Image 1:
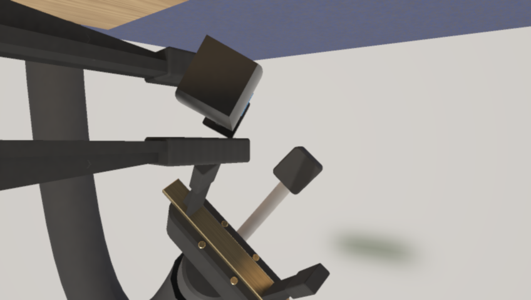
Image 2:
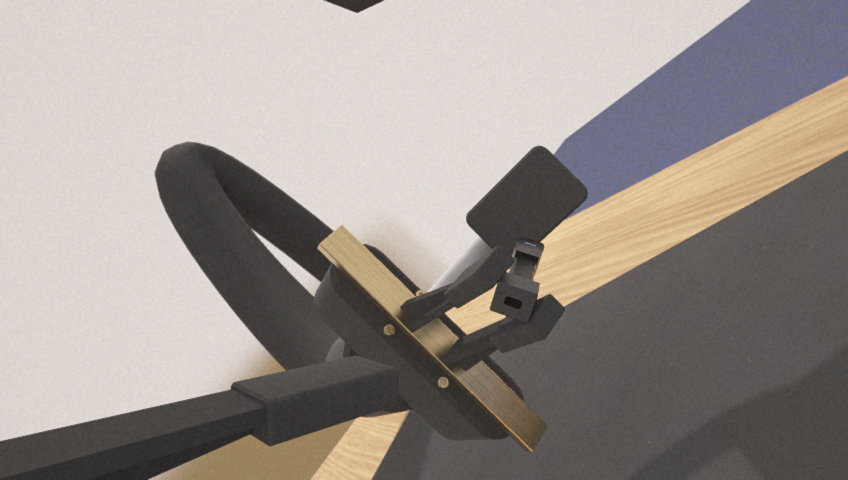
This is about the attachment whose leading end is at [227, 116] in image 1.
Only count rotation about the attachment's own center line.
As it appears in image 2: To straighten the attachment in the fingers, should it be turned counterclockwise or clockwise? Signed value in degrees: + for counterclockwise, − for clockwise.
-28
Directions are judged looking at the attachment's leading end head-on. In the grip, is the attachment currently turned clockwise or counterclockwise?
Counterclockwise
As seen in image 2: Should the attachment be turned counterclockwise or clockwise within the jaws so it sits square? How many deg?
Clockwise, 28°
